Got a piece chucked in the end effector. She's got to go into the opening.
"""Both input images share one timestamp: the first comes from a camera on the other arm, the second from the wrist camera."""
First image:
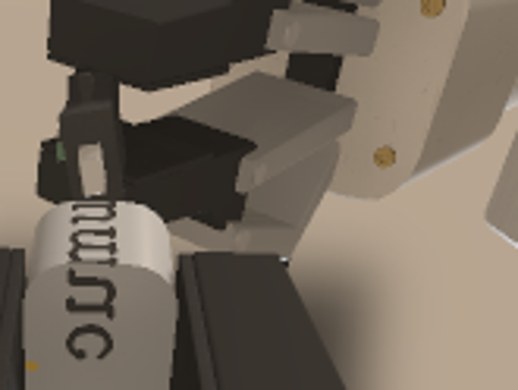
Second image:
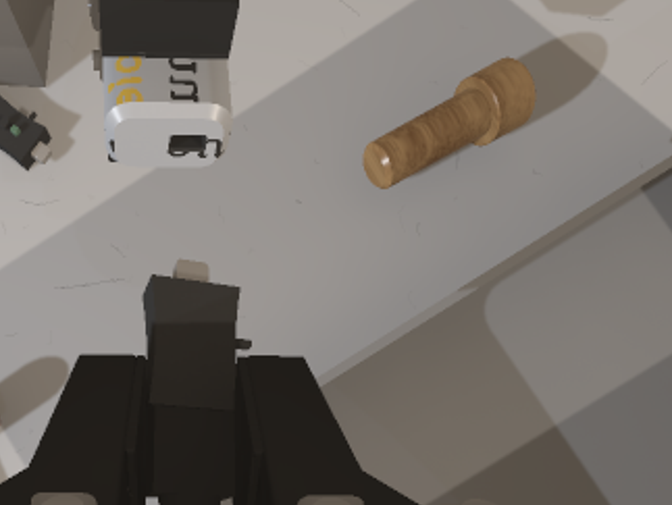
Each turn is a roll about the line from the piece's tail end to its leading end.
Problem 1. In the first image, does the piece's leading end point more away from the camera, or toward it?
toward

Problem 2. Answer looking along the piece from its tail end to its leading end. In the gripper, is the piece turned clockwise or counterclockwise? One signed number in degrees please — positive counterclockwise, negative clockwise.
-15
